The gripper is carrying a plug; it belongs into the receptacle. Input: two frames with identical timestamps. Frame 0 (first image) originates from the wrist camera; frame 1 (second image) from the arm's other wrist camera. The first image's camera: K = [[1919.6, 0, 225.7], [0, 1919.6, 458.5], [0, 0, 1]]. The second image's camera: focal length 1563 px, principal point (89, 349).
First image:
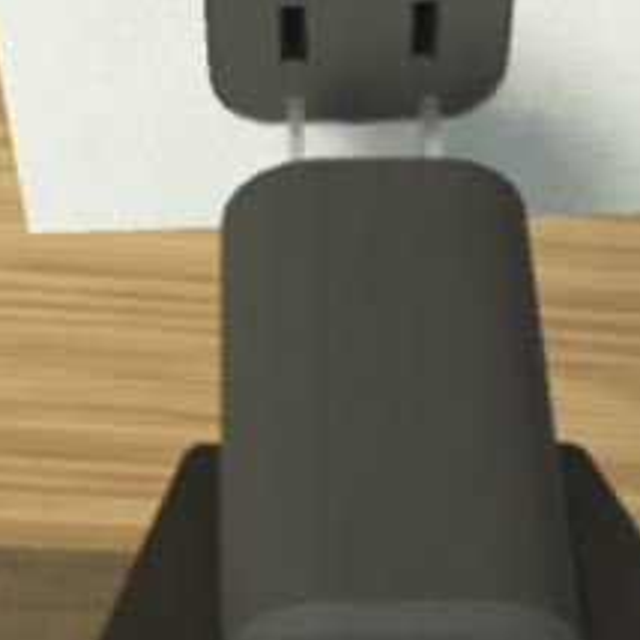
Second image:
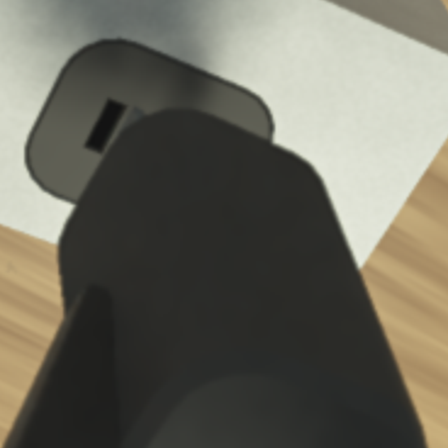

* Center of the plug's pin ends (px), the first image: (360, 118)
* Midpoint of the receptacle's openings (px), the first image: (358, 33)
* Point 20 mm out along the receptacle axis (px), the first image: (368, 180)
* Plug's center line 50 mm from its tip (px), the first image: (387, 549)
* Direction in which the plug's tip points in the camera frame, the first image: [0.00, -0.80, 0.60]
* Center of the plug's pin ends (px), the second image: (171, 148)
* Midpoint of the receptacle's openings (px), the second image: (149, 144)
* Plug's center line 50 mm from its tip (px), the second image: (233, 394)
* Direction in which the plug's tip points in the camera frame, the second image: [-0.08, -0.58, 0.81]
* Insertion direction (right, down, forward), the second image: [-0.08, -0.58, 0.81]
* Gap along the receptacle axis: 8 mm
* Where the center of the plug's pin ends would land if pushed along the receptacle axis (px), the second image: (164, 119)
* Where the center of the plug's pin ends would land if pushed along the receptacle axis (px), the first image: (356, 64)

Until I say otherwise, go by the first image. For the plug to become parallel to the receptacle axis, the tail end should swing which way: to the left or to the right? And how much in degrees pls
0°

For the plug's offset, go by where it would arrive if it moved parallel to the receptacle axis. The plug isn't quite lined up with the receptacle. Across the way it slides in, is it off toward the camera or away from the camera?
away

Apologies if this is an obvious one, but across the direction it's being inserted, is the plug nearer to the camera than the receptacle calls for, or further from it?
further

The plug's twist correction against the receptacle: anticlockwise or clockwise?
The twist correction is anticlockwise.

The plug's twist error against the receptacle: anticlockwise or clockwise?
The twist error is clockwise.
